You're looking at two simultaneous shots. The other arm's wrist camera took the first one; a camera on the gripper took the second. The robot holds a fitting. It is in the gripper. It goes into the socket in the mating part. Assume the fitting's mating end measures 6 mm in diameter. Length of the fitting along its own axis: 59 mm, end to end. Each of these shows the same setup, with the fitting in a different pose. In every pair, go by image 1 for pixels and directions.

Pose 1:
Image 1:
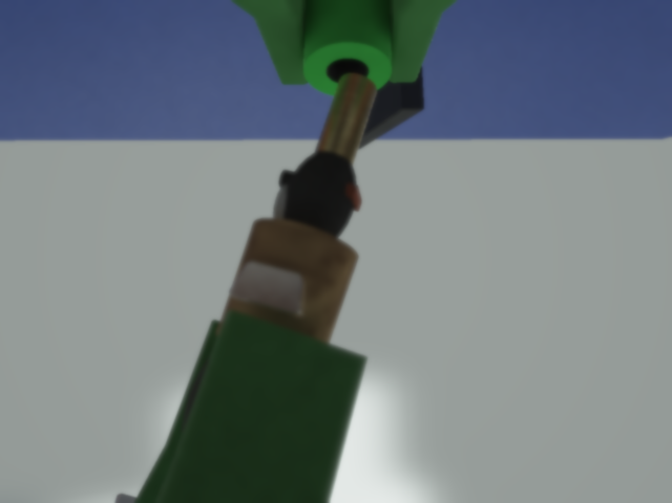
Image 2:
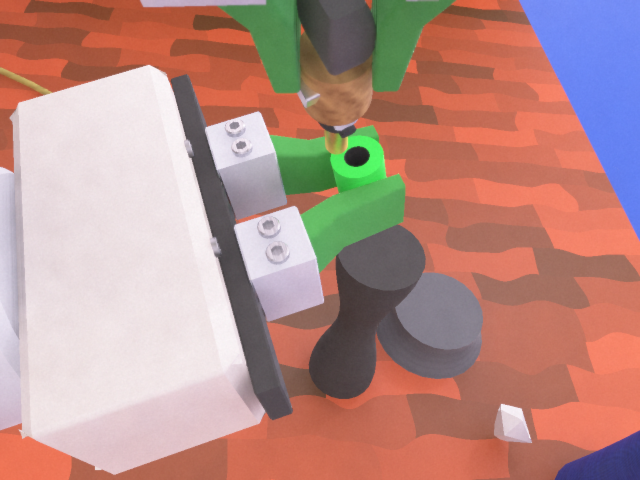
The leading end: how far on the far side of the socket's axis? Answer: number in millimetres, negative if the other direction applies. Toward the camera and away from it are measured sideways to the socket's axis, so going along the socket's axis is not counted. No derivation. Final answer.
-4
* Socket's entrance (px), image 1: (347,71)
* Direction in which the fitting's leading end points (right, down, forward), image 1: [0.30, -0.92, 0.25]

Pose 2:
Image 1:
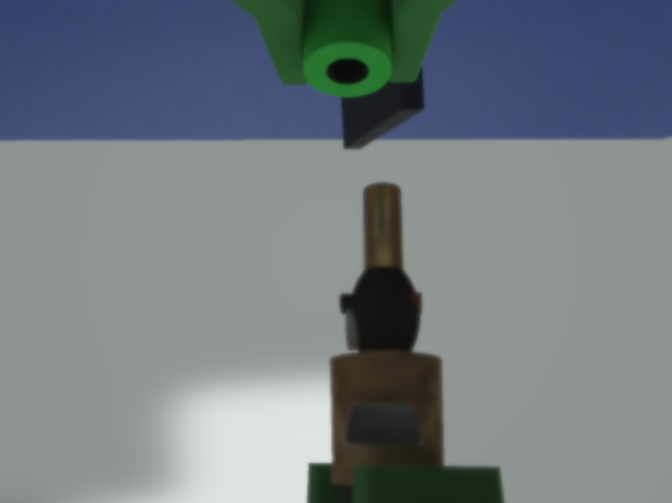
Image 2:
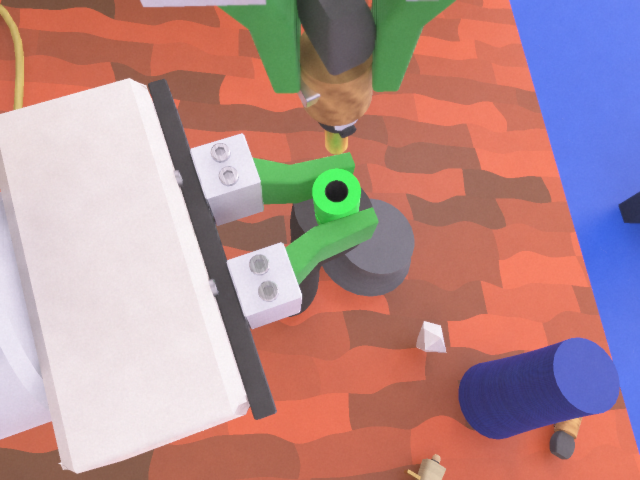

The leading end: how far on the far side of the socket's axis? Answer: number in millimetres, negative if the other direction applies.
+2
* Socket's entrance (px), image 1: (347,71)
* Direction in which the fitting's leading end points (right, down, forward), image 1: [0.01, -0.95, 0.32]
